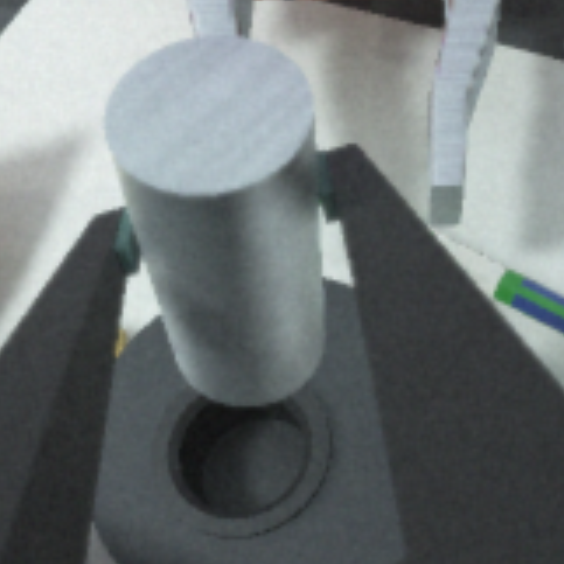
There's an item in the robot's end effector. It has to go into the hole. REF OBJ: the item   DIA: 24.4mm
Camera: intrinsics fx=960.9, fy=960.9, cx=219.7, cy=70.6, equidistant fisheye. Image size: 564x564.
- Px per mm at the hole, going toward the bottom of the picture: 4.4
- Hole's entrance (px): (238, 448)
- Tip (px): (249, 338)
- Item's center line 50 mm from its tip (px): (213, 142)
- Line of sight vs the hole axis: 23.4 degrees

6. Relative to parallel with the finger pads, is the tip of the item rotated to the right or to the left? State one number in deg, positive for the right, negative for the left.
-9.3
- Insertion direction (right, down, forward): [0.27, 0.63, 0.73]
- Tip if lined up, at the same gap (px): (158, 352)

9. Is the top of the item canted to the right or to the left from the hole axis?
Right

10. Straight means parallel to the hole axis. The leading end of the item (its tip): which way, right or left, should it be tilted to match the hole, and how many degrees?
Right, 9.4°
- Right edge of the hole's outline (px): (302, 441)
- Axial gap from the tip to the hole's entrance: 52 mm

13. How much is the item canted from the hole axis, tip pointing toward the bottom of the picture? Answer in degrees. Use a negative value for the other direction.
2.8

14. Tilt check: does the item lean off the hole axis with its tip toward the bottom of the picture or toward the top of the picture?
Down
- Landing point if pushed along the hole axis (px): (310, 437)
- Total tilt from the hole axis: 9.8 degrees
